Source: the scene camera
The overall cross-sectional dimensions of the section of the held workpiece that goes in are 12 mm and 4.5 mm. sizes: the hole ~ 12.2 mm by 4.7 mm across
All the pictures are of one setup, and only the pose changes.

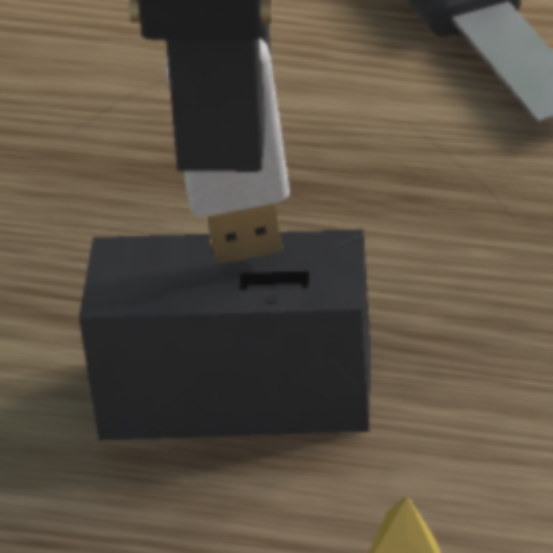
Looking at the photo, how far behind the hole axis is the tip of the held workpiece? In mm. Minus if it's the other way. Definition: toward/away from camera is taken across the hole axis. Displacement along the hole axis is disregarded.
4.6

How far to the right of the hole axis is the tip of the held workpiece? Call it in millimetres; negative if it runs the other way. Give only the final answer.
-4.1

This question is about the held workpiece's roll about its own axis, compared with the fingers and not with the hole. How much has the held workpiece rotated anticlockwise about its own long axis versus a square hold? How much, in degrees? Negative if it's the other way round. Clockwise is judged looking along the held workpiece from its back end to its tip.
12

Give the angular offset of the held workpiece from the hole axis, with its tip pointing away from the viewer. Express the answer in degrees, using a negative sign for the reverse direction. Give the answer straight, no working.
-1
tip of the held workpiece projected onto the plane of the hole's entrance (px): (249,266)
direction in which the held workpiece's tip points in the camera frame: [0.04, 0.81, 0.59]

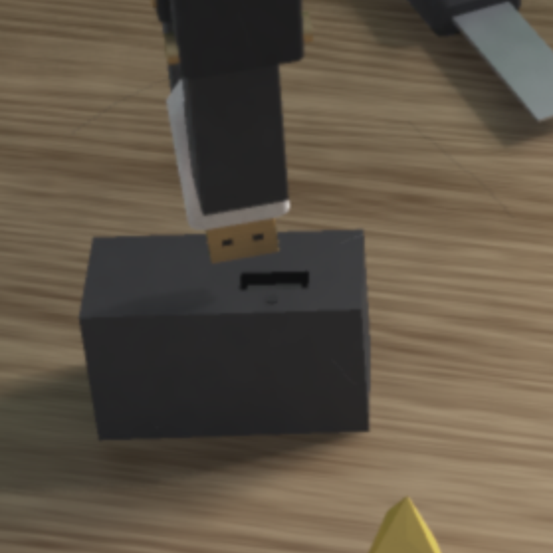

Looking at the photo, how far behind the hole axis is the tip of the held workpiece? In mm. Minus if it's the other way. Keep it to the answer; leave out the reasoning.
-0.2

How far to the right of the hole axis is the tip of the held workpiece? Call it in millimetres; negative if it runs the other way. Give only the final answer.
-4.8

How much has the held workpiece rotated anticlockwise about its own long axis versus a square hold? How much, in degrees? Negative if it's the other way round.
-4

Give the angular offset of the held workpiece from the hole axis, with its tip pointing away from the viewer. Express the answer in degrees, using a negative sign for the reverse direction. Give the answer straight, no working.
15
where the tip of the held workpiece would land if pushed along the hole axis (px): (247,284)
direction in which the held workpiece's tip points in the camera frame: [-0.03, 0.62, 0.79]

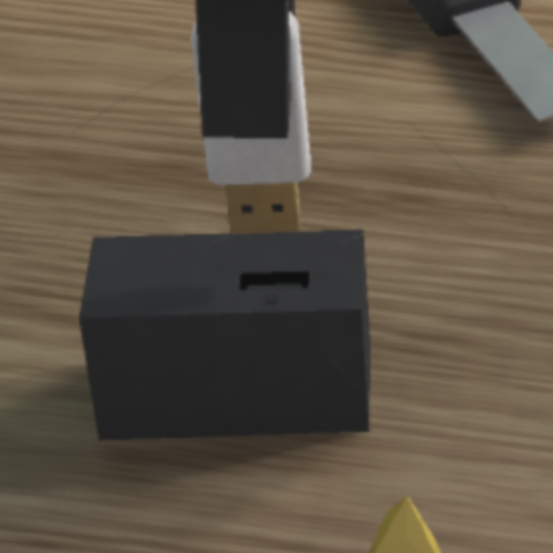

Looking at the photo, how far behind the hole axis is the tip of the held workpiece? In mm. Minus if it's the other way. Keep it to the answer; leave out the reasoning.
1.6

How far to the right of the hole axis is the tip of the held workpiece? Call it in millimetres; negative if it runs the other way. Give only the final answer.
-0.6

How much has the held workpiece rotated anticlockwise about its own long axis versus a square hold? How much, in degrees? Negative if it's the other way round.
0

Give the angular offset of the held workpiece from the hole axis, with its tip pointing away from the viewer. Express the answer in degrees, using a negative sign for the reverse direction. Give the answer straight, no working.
0
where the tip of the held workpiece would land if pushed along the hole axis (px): (270,275)
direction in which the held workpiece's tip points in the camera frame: [0.00, 0.80, 0.60]

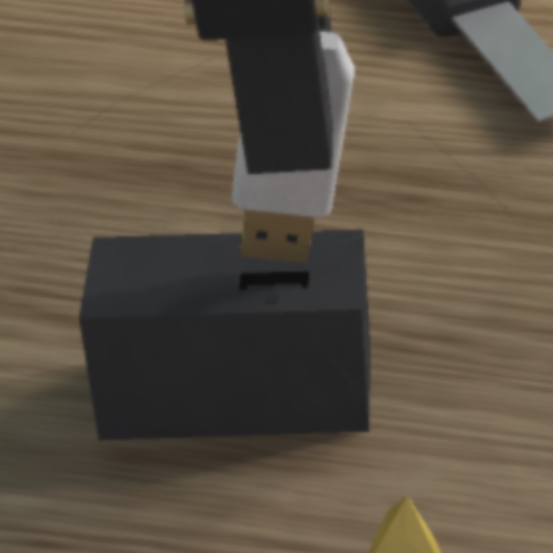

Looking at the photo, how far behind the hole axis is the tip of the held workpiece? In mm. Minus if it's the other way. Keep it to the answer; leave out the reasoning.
2.0

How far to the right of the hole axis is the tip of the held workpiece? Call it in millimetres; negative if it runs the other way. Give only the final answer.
0.4

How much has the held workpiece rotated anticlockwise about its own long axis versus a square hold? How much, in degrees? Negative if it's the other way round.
0

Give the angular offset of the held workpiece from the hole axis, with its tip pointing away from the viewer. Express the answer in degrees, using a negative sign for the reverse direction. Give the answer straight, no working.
2
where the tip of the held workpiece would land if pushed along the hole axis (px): (275,273)
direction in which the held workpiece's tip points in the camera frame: [-0.19, 0.78, 0.59]

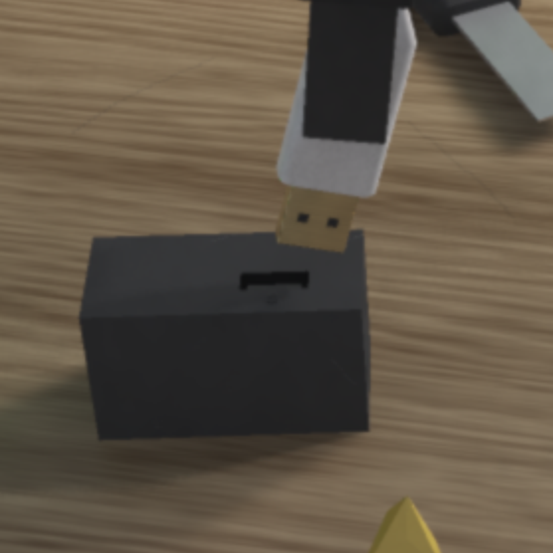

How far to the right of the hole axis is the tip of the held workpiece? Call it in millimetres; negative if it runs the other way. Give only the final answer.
6.6

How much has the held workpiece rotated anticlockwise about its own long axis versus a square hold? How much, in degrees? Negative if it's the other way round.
7

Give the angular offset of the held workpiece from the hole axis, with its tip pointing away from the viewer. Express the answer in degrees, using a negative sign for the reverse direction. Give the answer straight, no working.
-12
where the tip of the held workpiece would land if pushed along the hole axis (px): (312,280)
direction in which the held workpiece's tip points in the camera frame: [-0.27, 0.89, 0.37]

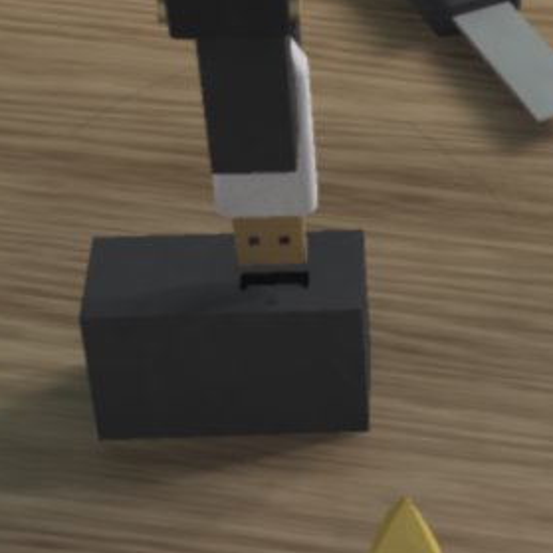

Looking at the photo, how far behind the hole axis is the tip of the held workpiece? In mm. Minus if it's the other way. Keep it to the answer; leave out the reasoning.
0.0

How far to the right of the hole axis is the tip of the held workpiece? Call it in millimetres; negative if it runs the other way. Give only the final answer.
0.0

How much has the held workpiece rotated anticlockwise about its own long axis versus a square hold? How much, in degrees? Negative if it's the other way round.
0

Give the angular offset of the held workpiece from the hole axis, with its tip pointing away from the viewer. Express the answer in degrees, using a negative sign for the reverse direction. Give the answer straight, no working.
0
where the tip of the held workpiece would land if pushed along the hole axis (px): (274,280)
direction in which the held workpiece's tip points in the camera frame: [-0.01, 0.80, 0.60]

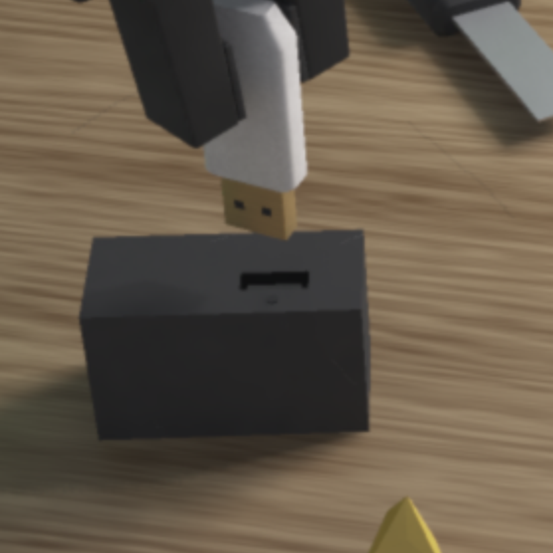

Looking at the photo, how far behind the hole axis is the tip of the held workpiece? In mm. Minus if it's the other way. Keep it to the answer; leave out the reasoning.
1.6

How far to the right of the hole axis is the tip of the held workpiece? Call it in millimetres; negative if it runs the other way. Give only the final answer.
-1.4

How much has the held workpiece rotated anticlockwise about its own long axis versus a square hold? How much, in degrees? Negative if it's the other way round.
24

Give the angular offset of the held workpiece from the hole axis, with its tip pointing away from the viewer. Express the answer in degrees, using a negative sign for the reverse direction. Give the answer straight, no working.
0
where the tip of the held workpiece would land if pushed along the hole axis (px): (266,275)
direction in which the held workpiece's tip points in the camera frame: [-0.01, 0.80, 0.60]

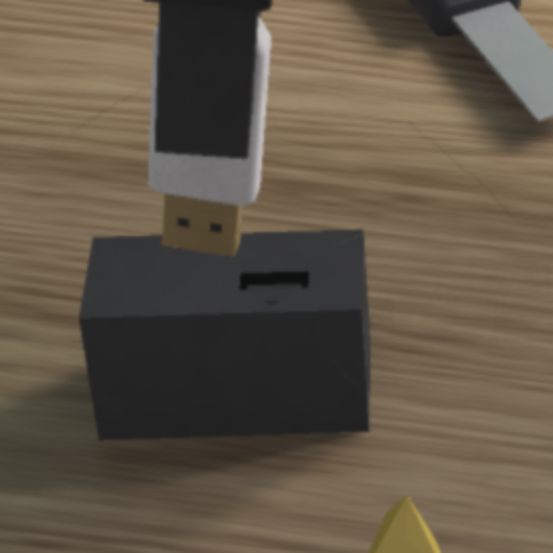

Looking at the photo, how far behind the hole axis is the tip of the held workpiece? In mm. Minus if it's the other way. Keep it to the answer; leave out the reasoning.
-20.2

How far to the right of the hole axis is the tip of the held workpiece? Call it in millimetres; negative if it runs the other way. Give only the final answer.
-11.6

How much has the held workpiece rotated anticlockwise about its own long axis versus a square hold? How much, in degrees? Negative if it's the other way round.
-8
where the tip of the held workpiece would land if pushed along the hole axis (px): (215,365)
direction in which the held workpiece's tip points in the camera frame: [-0.14, 0.79, 0.59]
